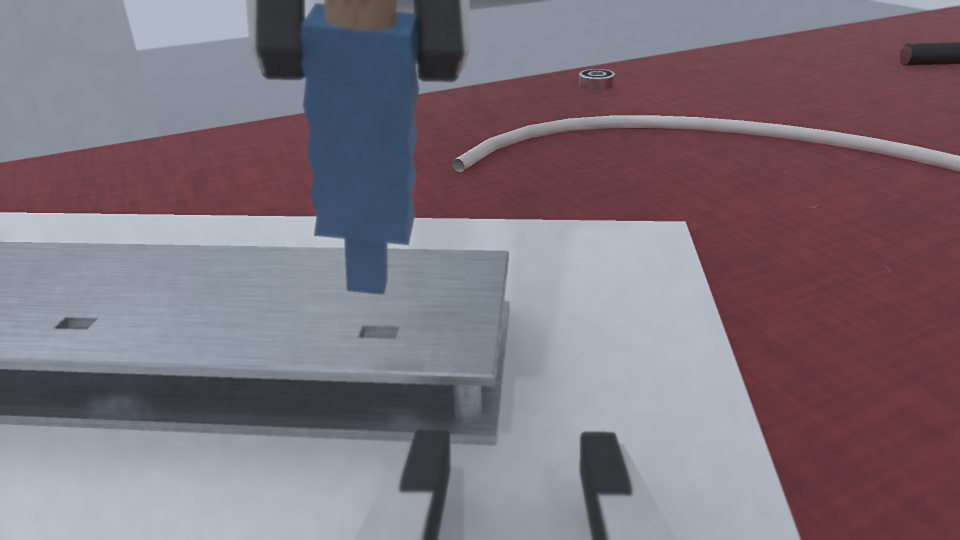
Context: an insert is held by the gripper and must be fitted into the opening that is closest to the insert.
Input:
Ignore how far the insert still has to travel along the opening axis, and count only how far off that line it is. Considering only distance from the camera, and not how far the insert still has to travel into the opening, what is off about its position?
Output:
It is too close to the camera

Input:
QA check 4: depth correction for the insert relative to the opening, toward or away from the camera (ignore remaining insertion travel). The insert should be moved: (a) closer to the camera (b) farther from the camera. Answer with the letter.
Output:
b

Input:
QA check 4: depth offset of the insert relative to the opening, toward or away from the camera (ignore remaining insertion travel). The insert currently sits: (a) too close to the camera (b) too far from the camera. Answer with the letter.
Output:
a

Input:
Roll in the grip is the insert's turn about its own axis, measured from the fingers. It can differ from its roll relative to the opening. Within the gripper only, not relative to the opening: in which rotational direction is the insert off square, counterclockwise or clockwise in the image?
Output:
Clockwise

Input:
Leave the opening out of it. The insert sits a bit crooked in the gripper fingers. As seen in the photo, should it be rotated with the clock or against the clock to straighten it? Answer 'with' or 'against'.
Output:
against

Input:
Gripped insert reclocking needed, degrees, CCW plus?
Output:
+12°

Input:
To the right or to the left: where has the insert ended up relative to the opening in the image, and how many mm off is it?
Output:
To the left, 1 mm

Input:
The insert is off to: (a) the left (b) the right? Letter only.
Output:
a

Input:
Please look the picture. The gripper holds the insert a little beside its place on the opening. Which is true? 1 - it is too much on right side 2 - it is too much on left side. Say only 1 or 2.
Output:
2

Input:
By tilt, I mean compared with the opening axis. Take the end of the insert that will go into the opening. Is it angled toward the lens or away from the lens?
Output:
Away from the lens

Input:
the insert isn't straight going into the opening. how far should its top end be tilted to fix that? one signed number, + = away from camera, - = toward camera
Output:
+11°

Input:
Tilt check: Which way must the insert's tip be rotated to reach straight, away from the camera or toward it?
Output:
The tip must be rotated 11° toward the camera.

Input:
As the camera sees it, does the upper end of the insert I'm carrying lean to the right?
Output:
Yes
